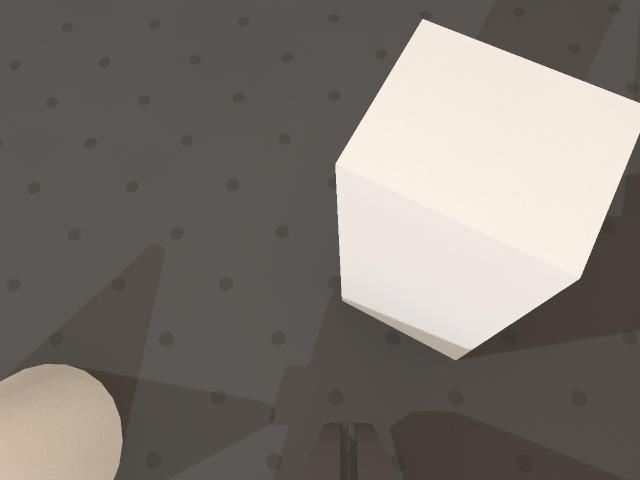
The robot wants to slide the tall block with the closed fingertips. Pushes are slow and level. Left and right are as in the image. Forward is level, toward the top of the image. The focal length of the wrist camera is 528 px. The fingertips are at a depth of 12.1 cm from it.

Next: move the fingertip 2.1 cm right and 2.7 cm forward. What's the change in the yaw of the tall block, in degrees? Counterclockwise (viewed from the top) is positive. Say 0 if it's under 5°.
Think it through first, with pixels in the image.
The push goes from (348, 428) to (433, 312).
In the image, it goes mostly up.
The center of mass is at (443, 236). Projected to the push's height, it's at (426, 271).
The push's line passes right of the center of mass.
Pushing up, right of the center of mass, turns it counterclockwise.
Answer: 17

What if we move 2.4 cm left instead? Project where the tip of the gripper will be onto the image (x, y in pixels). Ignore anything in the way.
(245, 428)
